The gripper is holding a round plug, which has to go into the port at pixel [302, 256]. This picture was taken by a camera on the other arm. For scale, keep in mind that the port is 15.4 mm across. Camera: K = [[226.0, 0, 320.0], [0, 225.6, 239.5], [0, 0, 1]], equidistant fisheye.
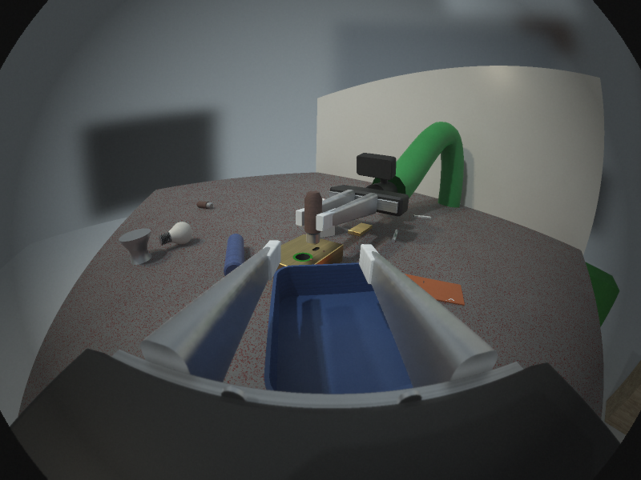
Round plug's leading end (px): (312, 242)
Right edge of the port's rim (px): (310, 256)
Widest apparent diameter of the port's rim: 15 px
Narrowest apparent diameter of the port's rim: 7 px
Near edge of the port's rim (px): (302, 260)
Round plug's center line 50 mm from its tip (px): (313, 196)
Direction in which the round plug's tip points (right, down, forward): [-0.02, 0.93, 0.38]
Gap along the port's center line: 9.9 mm
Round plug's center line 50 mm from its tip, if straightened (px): (313, 196)
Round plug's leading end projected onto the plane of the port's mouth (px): (312, 251)
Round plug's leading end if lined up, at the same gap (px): (302, 248)
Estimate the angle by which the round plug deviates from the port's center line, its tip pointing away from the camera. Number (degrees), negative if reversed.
0
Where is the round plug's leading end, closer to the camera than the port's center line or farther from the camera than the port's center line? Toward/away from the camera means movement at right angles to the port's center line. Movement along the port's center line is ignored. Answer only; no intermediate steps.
Farther
